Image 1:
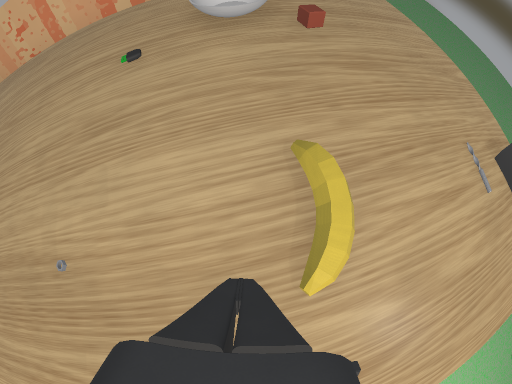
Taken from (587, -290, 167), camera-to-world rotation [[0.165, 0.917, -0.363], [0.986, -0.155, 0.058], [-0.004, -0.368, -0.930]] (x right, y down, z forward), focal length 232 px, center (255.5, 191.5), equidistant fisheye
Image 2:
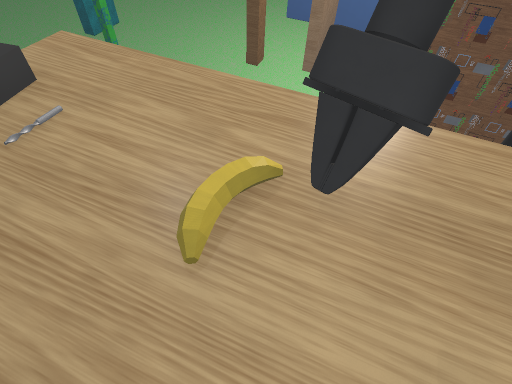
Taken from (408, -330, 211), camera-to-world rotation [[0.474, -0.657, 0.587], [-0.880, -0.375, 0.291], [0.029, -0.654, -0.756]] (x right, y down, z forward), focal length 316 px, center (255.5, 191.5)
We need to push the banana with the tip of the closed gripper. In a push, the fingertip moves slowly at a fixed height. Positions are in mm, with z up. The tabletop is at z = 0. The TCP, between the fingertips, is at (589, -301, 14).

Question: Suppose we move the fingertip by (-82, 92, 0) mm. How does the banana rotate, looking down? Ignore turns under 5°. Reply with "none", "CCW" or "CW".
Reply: CW

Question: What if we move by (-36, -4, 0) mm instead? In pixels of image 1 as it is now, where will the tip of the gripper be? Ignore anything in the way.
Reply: (226, 233)
